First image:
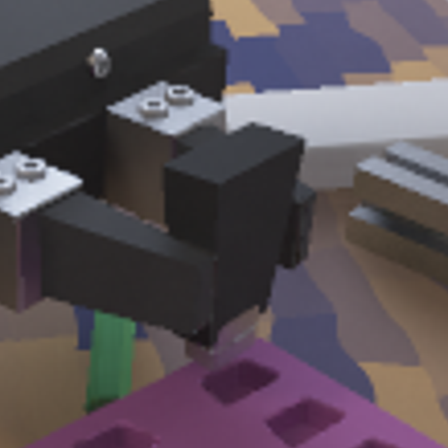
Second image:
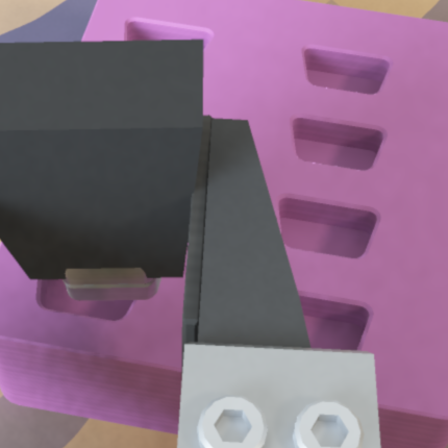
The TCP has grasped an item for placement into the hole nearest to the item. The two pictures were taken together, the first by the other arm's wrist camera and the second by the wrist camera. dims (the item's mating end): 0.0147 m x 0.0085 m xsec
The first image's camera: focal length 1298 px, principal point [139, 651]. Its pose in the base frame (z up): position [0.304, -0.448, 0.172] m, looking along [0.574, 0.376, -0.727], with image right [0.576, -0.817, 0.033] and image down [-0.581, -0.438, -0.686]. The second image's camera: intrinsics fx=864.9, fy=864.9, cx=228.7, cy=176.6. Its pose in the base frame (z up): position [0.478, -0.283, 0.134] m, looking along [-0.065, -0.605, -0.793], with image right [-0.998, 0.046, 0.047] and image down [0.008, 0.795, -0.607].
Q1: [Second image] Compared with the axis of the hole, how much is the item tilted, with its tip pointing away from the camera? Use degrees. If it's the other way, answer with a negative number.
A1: 1
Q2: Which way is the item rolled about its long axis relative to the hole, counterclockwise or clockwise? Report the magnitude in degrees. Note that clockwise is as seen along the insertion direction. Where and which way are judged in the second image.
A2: 10° counterclockwise
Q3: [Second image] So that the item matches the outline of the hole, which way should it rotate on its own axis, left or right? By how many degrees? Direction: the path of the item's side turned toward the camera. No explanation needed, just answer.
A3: 10° left
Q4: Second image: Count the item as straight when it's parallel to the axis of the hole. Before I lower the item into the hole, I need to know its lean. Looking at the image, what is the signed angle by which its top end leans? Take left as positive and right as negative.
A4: 4°
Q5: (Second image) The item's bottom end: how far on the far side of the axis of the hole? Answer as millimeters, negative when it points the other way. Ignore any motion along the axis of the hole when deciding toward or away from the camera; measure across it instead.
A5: -3.3
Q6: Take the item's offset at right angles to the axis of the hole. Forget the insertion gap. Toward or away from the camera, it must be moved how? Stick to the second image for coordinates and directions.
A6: Away from the camera
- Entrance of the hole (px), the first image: [237, 379]
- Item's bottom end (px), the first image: [217, 351]
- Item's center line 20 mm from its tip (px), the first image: [226, 251]
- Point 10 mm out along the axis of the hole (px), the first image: [242, 335]
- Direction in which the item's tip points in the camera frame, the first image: [-0.04, 0.74, 0.68]
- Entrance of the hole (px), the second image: [88, 285]
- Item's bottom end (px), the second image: [114, 273]
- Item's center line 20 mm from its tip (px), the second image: [93, 188]
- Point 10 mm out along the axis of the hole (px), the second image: [82, 246]
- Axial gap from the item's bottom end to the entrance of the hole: 7.6 mm
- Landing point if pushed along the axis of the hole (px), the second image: [118, 301]
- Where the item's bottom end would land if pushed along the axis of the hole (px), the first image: [214, 384]
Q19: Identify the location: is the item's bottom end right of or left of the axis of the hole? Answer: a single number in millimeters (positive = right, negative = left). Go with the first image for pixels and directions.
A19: -4.4
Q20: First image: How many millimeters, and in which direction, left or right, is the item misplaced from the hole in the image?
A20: 4.4 mm, left
